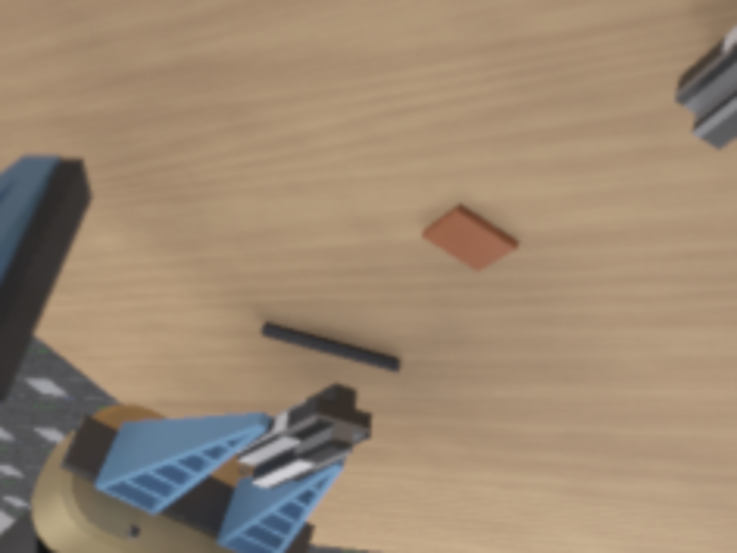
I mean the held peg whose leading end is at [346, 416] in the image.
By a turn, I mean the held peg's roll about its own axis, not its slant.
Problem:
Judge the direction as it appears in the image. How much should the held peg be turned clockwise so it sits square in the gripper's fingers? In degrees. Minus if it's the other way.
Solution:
12
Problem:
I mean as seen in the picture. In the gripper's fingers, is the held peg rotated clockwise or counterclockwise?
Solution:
Counterclockwise
